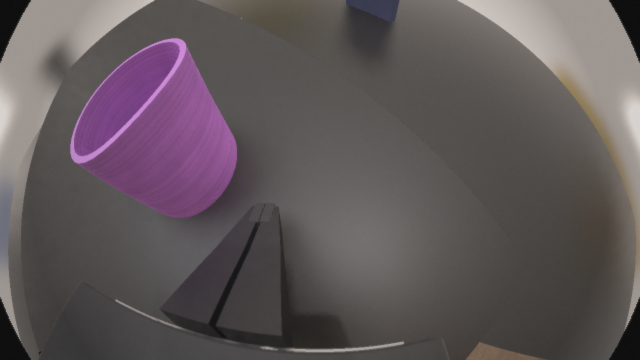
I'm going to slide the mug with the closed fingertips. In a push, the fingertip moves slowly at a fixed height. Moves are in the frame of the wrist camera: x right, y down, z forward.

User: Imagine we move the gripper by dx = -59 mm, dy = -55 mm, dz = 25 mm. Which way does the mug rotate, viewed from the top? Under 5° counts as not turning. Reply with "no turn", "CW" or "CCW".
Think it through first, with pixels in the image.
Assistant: The push goes from [268, 217] to [201, 133].
In the image, it goes mostly up.
The center of mass is at [160, 136]. Projected to the push's height, it's at [176, 152].
The push's line passes right of the center of mass.
Pushing up, right of the center of mass, turns it counterclockwise.
Answer: CCW

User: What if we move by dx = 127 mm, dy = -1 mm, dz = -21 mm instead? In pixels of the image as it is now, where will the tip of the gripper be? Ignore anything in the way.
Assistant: [492, 214]

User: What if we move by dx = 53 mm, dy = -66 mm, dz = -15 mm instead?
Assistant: [369, 90]

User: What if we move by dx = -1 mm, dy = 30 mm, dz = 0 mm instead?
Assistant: [268, 267]
